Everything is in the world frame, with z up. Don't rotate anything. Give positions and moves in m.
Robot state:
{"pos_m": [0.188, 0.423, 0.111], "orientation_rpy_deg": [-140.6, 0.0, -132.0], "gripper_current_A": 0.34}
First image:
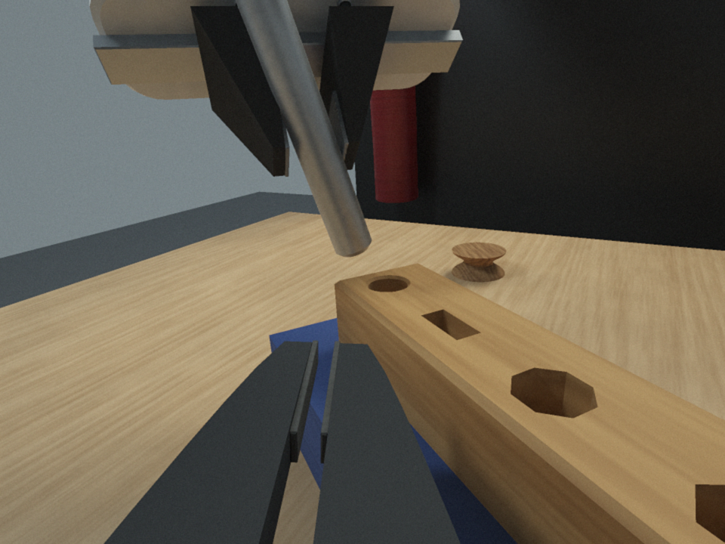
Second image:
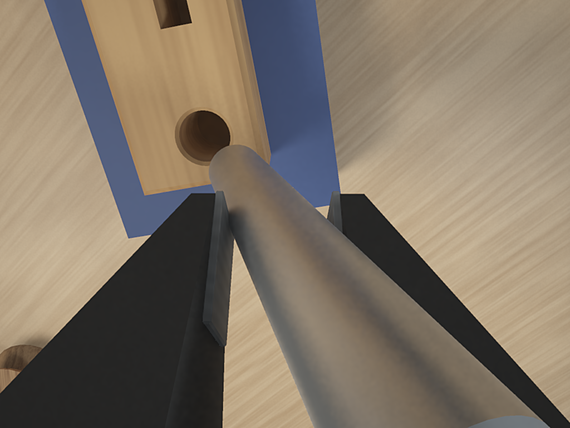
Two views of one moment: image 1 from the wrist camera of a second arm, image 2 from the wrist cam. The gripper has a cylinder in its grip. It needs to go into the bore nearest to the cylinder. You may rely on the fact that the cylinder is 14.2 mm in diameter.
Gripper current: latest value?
0.34 A

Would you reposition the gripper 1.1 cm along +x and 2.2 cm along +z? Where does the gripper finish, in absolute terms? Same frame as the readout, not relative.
[0.199, 0.423, 0.133]
